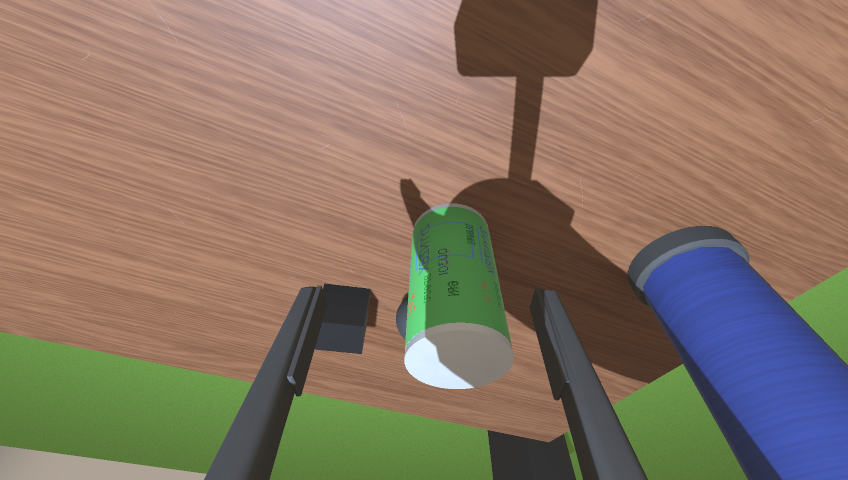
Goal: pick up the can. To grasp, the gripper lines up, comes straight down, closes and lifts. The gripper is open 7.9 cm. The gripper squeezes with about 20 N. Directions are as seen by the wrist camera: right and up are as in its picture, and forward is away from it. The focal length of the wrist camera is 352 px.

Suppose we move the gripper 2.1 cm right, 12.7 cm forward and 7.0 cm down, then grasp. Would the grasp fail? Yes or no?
Yes

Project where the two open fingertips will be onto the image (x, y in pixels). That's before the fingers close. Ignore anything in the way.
(401, 361) and (508, 363)

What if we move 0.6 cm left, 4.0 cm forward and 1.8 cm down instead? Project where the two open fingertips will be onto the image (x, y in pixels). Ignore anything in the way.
(335, 318) and (495, 320)

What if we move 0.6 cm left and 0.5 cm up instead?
(310, 283) and (517, 285)

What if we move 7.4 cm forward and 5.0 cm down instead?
(359, 360) and (493, 362)

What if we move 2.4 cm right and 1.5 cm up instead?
(388, 256) and (596, 258)

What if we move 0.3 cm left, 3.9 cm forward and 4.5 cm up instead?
(341, 191) and (501, 192)

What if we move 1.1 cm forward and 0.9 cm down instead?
(332, 312) and (523, 314)

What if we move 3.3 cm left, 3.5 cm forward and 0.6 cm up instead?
(277, 271) and (440, 273)

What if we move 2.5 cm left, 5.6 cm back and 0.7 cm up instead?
(141, 304) and (494, 308)
